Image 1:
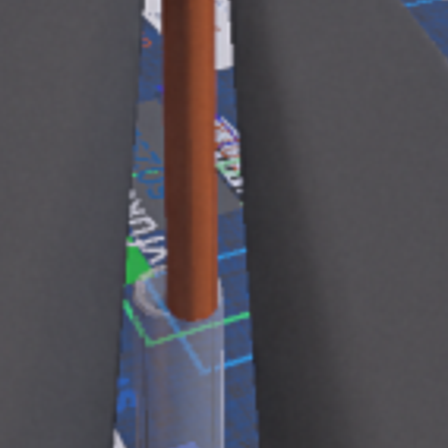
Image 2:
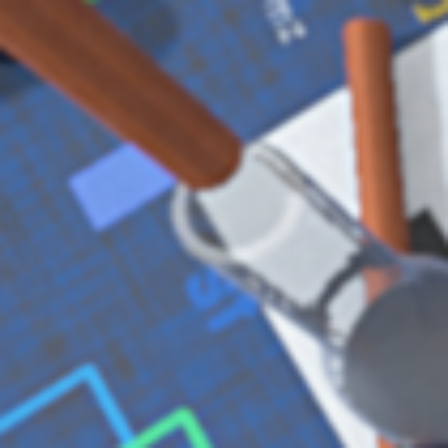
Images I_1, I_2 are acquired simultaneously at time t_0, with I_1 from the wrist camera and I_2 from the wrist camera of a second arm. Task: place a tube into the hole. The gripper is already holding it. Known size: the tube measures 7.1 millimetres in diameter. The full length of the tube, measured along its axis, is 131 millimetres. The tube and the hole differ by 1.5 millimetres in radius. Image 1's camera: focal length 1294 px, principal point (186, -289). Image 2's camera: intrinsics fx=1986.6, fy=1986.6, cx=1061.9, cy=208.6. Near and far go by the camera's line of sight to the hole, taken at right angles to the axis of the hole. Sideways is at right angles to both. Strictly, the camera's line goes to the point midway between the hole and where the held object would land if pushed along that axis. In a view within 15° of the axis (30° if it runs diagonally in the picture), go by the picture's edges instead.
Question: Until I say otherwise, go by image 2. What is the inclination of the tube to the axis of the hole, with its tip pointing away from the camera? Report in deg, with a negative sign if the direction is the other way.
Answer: 0.1
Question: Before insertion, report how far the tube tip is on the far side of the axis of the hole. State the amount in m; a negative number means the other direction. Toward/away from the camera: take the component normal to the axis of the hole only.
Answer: 0.005
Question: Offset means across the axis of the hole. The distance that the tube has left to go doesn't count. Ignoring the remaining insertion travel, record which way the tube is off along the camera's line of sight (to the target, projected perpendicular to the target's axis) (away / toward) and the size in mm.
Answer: Away, 5 mm
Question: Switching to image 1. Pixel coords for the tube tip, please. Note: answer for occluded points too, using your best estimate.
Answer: (192, 304)
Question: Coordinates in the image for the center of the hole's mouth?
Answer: (177, 289)
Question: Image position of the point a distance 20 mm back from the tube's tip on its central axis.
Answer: (190, 172)
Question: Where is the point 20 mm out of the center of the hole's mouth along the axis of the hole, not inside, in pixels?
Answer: (175, 160)
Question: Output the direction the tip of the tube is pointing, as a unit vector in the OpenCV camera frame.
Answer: [0.01, 0.98, 0.21]
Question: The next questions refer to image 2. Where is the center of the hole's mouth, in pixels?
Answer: (237, 200)
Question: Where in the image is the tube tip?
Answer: (208, 158)
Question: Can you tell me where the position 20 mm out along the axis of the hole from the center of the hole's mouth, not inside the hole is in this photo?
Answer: (139, 121)
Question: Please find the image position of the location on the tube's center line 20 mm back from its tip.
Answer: (108, 74)
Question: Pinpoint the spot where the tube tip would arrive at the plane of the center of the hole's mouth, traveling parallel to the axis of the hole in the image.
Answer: (212, 161)
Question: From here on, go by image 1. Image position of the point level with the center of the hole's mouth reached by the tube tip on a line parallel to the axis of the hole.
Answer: (192, 310)
